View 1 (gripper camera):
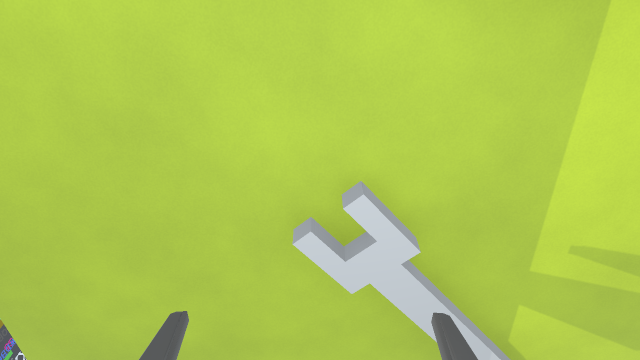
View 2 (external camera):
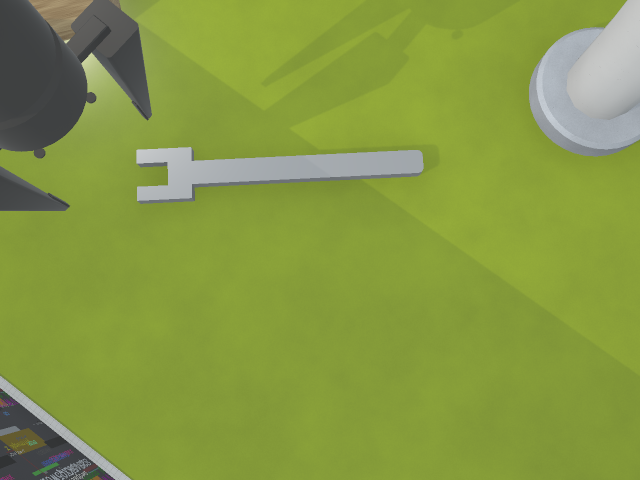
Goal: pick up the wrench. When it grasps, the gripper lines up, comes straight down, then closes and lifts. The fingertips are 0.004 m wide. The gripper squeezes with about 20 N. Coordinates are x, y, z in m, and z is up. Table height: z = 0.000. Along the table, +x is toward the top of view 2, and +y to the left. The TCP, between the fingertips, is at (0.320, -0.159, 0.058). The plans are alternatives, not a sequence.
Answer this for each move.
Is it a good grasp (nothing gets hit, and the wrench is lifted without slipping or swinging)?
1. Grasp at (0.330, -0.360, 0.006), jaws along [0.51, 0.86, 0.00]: No
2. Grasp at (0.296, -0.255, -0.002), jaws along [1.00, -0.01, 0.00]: No
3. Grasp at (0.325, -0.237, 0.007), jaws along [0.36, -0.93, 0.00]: No
